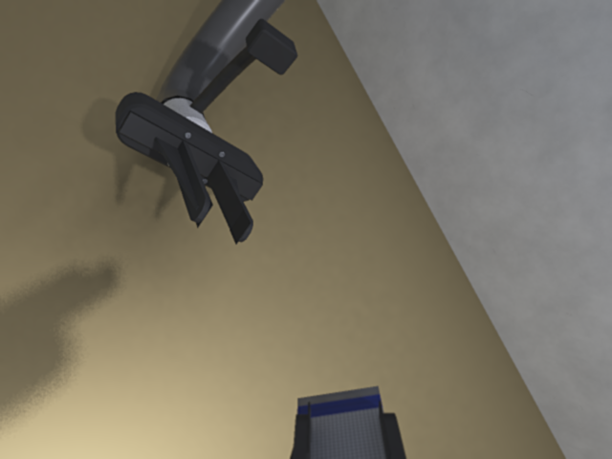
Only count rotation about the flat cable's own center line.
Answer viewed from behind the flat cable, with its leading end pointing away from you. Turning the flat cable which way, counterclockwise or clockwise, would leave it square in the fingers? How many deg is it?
9° clockwise
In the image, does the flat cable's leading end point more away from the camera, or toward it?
Away
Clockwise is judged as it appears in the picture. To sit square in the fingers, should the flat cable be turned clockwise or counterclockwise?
Clockwise
